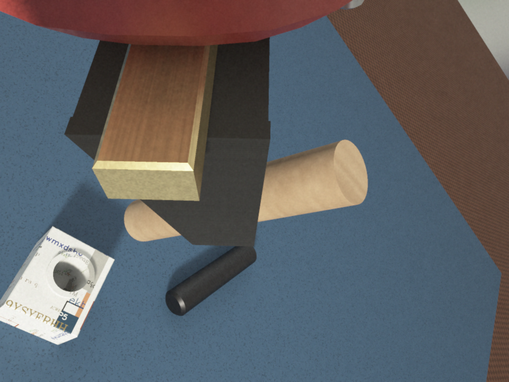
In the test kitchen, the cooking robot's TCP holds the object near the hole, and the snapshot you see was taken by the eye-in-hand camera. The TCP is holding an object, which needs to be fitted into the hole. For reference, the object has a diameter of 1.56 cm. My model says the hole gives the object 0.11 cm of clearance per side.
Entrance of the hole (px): (71, 274)
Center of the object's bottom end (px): (143, 220)
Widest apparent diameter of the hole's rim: 36 px
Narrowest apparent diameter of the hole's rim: 35 px
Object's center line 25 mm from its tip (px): (186, 210)
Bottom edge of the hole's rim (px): (67, 291)
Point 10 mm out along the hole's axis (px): (78, 269)
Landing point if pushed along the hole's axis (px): (67, 275)
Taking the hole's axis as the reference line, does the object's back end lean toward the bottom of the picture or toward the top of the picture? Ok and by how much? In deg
9° down
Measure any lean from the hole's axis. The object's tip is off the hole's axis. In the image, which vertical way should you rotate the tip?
Down
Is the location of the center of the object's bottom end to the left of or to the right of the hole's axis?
Left
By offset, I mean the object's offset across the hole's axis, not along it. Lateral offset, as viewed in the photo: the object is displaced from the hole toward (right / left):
Left
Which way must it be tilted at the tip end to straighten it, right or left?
right
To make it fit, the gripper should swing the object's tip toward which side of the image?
Right
